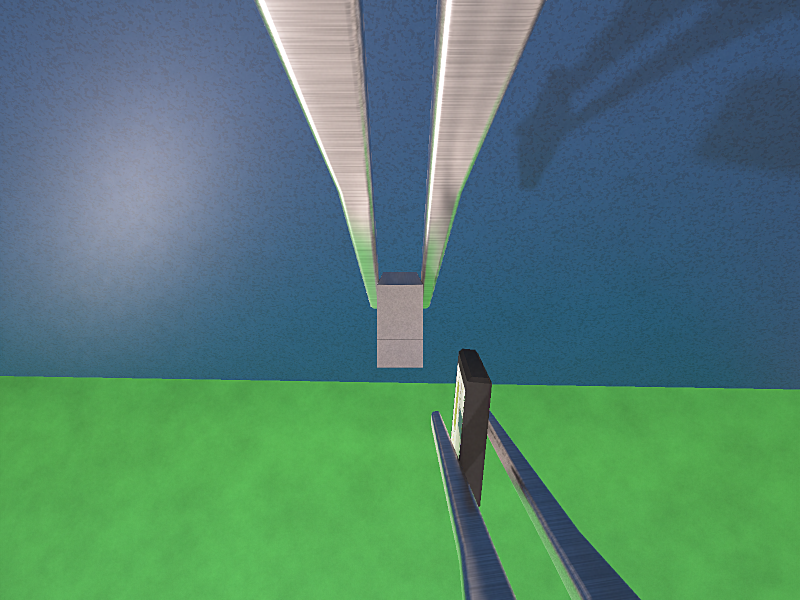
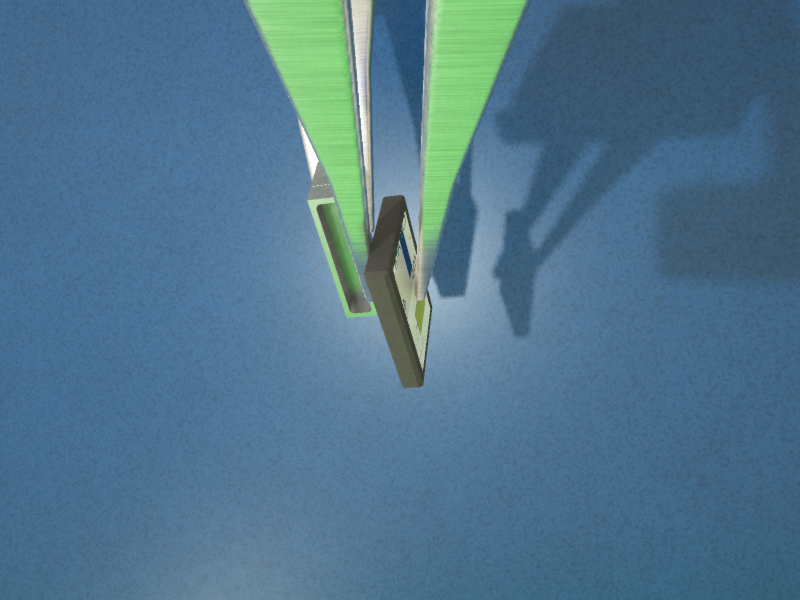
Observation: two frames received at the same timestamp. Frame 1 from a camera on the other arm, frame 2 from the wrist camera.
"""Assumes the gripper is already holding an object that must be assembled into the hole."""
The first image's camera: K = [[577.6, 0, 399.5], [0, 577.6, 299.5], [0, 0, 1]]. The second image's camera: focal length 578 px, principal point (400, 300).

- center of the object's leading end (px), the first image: (473, 361)
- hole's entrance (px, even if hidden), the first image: (399, 348)
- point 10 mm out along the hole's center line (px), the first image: (399, 377)
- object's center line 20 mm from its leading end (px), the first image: (468, 420)
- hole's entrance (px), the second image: (346, 262)
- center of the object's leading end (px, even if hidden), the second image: (409, 255)
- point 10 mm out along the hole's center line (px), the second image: (343, 281)
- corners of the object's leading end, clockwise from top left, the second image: (386, 197), (401, 195), (429, 304), (416, 305)
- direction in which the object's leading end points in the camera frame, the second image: [0.12, -0.69, 0.71]
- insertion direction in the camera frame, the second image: [0.04, -0.70, 0.71]
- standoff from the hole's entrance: 3.7 mm
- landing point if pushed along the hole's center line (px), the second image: (410, 248)
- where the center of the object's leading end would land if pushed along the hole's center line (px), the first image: (473, 350)

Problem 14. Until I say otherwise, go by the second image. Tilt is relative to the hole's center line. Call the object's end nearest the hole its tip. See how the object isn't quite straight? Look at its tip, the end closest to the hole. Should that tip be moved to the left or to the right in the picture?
Left

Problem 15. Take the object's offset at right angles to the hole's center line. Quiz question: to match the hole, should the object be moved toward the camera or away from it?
Away from it

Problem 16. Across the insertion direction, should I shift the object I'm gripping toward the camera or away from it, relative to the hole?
I should shift it away from the camera.

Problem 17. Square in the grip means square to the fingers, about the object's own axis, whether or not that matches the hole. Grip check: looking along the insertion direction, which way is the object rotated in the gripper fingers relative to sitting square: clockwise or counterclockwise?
Counterclockwise

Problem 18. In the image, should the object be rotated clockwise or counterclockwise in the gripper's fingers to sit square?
clockwise

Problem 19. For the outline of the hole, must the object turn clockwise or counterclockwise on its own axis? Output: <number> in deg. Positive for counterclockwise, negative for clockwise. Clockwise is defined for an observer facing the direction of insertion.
-3

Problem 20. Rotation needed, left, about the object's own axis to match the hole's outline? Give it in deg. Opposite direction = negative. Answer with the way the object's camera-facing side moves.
-3

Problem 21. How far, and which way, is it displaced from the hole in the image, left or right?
22.6 mm right

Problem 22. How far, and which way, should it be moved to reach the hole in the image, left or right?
22.6 mm left
